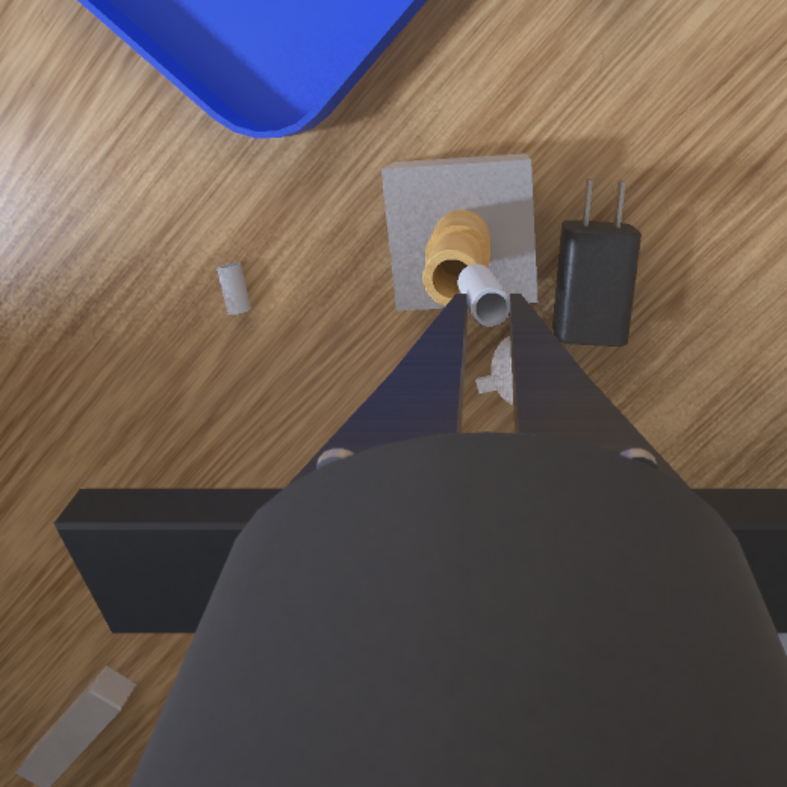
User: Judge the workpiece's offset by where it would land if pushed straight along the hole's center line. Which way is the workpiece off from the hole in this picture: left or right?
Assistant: right

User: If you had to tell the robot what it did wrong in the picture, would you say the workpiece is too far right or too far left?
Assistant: I'd say it's too far right.

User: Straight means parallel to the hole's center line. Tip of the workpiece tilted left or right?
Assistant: Left

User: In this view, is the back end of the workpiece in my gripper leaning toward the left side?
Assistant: No

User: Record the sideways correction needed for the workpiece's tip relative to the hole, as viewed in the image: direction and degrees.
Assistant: Right, 11°

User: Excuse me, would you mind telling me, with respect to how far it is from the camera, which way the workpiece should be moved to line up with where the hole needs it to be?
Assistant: Farther from the camera

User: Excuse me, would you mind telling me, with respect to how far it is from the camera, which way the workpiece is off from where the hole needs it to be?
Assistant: Too near the camera
